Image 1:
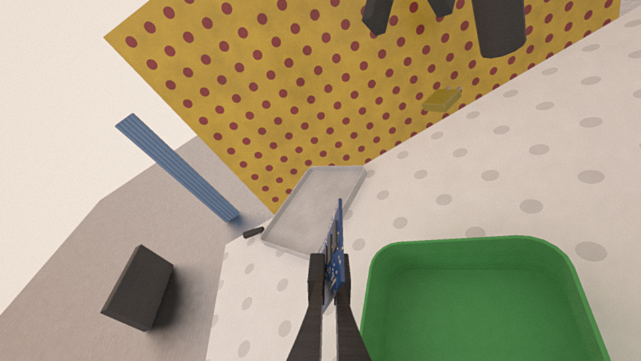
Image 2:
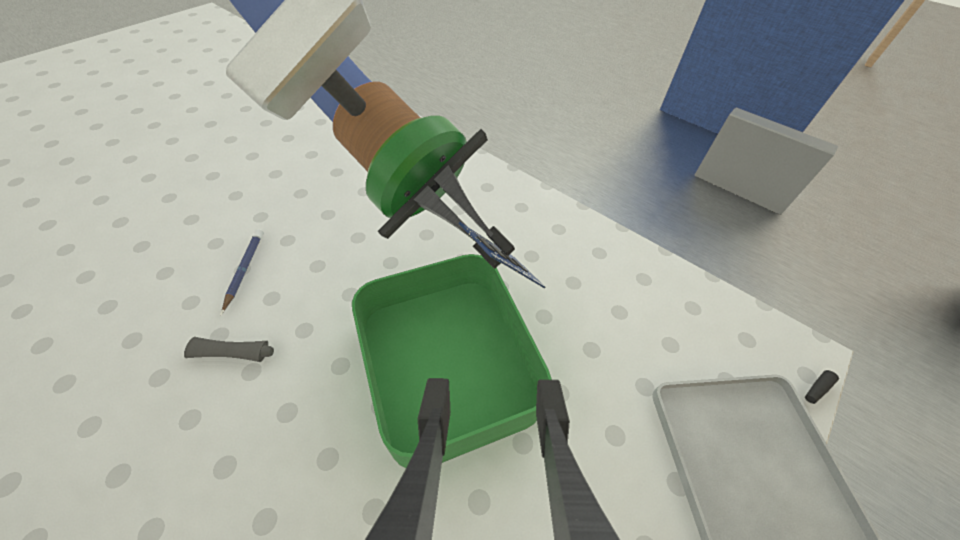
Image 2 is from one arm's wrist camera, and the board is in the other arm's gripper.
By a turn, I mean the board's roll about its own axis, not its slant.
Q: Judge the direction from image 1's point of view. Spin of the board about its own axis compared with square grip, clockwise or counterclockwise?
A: clockwise
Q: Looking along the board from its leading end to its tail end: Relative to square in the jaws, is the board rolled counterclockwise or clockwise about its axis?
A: counterclockwise
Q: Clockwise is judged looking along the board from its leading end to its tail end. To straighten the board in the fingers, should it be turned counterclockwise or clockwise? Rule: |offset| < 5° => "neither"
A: clockwise
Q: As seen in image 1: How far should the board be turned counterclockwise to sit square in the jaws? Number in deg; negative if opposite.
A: 9.8
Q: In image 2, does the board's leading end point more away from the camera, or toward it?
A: toward
